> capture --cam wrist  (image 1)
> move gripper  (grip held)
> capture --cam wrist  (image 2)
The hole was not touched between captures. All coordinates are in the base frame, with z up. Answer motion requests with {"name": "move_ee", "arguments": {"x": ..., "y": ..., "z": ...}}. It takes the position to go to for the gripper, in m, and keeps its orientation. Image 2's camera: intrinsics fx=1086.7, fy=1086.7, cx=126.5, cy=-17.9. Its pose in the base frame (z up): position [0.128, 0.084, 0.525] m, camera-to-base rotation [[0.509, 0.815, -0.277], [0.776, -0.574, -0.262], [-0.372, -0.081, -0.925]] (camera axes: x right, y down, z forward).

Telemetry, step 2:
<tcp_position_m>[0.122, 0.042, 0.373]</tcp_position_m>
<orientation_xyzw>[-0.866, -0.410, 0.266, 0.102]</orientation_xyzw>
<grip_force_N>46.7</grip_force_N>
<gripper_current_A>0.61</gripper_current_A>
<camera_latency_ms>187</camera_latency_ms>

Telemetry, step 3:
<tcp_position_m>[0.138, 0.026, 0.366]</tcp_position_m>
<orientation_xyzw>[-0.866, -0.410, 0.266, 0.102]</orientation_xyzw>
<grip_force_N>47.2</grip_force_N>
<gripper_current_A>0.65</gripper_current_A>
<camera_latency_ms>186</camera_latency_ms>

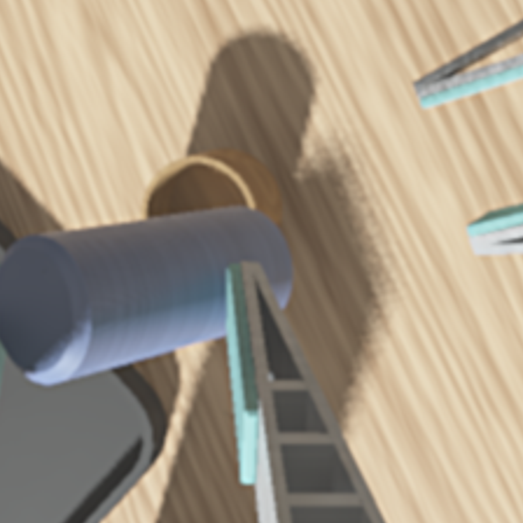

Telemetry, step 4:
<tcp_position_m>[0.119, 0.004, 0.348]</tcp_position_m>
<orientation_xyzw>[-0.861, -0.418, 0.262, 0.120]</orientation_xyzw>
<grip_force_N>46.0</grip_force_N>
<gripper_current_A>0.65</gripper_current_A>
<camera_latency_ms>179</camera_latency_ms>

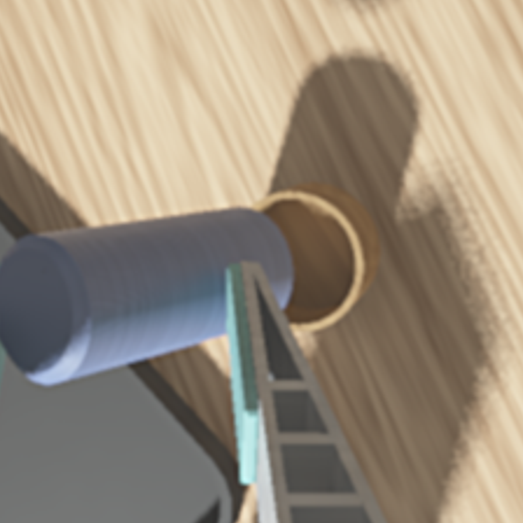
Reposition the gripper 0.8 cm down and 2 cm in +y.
{"name": "move_ee", "arguments": {"x": 0.119, "y": 0.024, "z": 0.340}}
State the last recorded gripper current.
0.65 A
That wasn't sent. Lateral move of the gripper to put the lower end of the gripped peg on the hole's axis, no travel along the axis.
{"name": "move_ee", "arguments": {"x": 0.123, "y": 0.005, "z": 0.348}}
